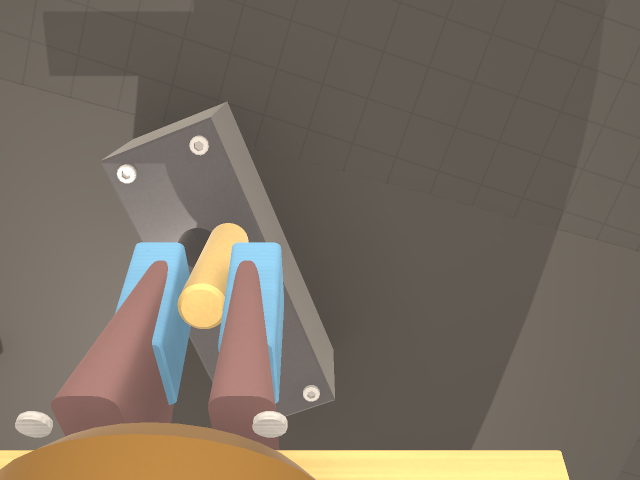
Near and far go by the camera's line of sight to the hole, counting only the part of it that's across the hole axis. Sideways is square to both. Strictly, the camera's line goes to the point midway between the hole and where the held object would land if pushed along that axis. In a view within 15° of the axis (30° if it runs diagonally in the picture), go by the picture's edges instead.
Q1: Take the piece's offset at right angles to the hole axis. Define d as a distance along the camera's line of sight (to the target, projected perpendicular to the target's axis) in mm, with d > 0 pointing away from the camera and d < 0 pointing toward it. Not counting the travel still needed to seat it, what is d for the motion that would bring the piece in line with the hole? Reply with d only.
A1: 7.3
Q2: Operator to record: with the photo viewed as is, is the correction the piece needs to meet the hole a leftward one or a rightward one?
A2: Leftward
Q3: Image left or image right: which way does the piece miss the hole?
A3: Image right
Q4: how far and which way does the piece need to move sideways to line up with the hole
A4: 6.4 mm left
